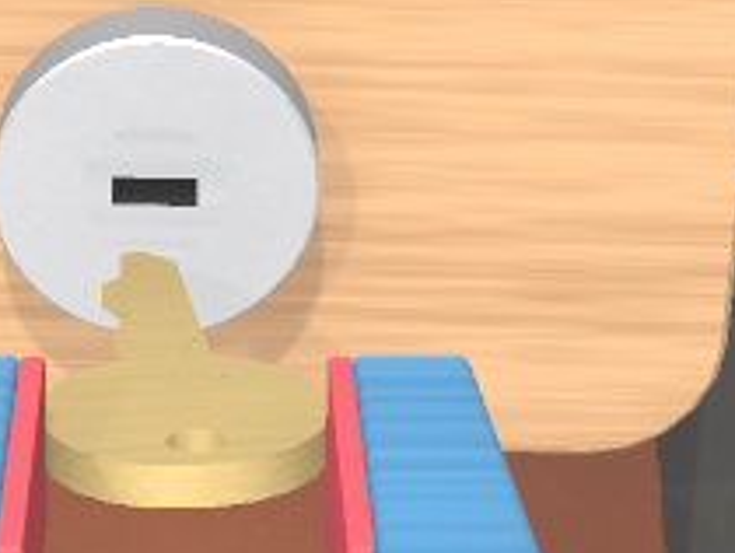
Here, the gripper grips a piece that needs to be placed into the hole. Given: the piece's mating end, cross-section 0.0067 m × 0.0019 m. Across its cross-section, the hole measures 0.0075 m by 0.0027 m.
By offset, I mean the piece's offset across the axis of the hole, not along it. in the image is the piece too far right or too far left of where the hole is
too far left

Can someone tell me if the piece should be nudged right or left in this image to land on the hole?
It should be nudged right.

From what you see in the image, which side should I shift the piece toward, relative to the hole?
The right

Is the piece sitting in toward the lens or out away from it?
out

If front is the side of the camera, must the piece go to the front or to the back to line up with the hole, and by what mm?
To the front, 3.1 mm.

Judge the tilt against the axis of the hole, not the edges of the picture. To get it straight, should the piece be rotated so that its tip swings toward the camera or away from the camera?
Toward the camera

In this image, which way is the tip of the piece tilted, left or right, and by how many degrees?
Left, 7 degrees

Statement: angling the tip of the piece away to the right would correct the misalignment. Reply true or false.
true
